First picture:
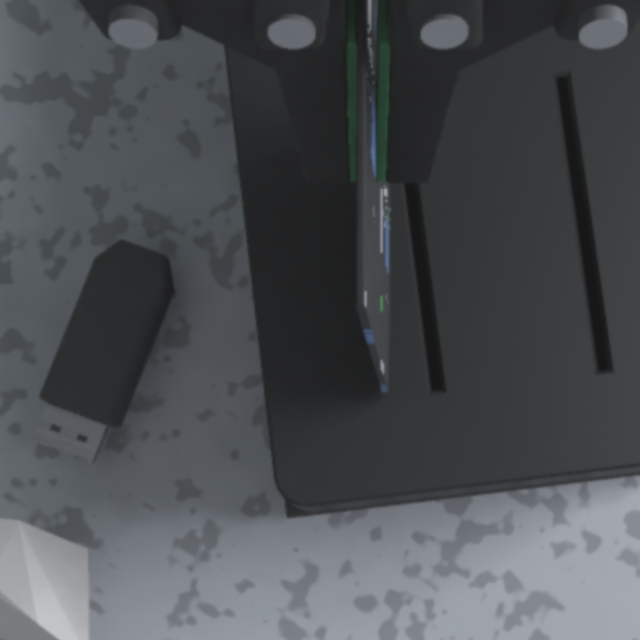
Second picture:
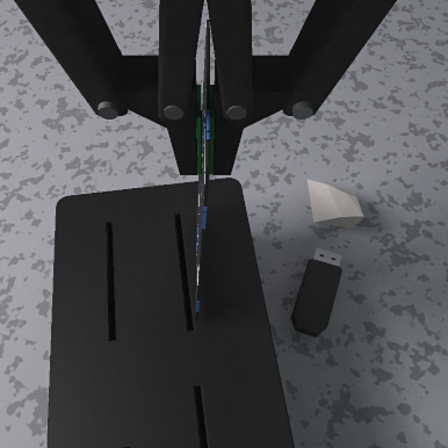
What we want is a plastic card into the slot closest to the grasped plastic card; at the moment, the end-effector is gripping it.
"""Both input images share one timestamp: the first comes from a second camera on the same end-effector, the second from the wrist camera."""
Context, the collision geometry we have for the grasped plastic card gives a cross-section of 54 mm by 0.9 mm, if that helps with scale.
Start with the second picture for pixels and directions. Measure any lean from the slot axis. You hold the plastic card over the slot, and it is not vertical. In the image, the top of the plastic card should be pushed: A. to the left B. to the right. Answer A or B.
A
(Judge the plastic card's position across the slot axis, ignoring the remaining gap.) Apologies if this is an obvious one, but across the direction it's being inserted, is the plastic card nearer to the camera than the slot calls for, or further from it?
further
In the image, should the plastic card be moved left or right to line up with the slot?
Left
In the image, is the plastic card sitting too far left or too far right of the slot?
Right
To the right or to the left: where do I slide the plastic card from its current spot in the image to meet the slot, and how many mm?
To the left, 5.7 mm
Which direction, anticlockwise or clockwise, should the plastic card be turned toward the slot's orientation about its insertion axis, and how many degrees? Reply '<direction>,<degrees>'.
anticlockwise,7
